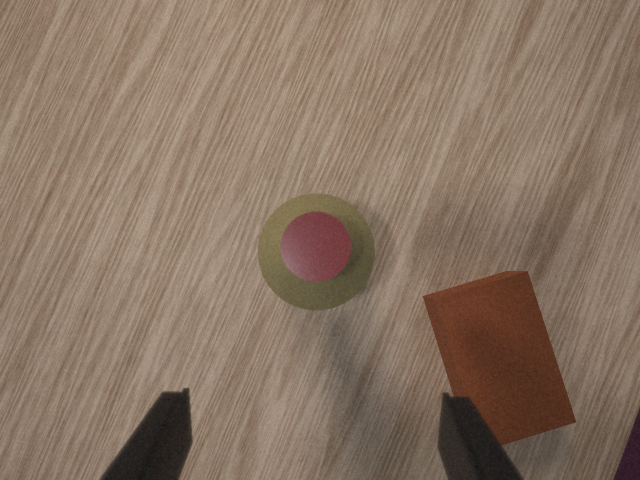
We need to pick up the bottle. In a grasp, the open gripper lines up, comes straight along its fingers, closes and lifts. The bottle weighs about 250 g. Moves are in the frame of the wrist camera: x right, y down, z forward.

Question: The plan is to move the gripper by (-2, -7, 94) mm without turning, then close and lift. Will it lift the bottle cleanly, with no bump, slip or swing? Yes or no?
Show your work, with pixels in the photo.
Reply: Open fingertips: (245, 320) and (381, 322)
Their height above the table: 152 mm
Way in: clear.
Between the pads: nothing. They close 11 mm to the side of it.
Answer: No
